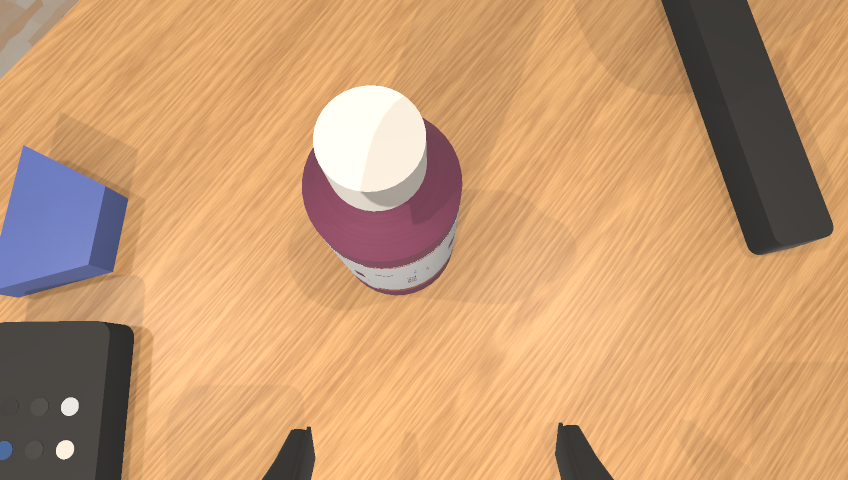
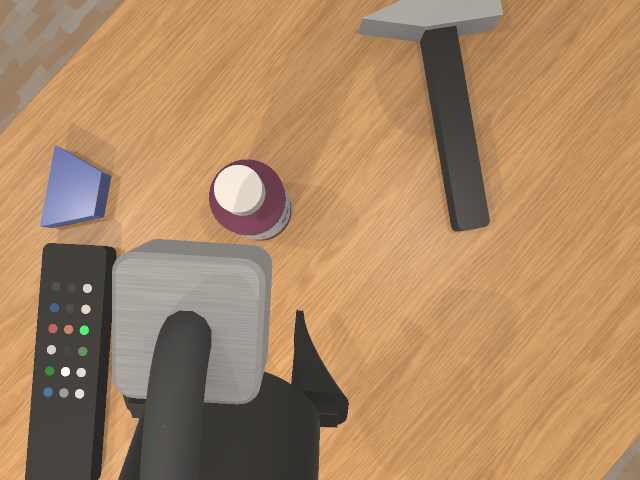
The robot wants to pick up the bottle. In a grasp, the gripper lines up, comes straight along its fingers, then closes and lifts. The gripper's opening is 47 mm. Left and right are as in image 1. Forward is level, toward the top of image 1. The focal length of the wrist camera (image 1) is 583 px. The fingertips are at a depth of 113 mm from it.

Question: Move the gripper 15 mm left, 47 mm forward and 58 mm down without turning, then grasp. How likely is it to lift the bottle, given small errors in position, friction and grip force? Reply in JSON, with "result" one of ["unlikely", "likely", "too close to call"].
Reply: {"result": "unlikely"}

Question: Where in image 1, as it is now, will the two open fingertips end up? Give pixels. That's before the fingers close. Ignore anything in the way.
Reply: (309, 257) and (461, 254)

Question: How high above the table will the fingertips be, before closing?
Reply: 78 mm
